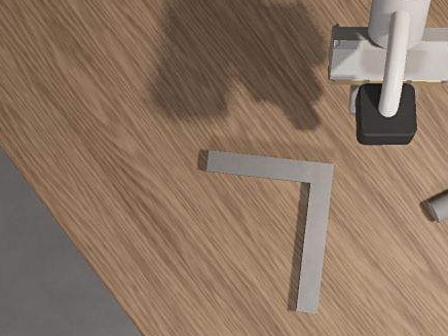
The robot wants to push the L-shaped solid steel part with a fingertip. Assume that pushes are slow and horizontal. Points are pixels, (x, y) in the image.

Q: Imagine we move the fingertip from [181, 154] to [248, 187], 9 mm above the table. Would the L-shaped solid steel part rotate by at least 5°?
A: No.
